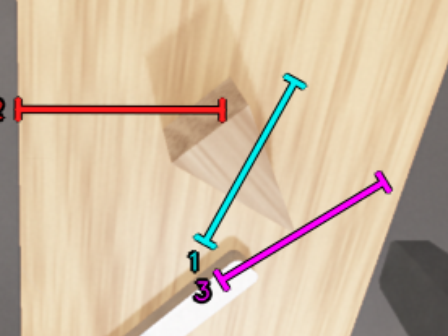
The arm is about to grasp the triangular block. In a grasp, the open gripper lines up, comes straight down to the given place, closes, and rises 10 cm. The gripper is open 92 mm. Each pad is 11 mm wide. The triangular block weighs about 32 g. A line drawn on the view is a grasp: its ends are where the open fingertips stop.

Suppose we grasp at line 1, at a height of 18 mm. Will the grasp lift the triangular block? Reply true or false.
true
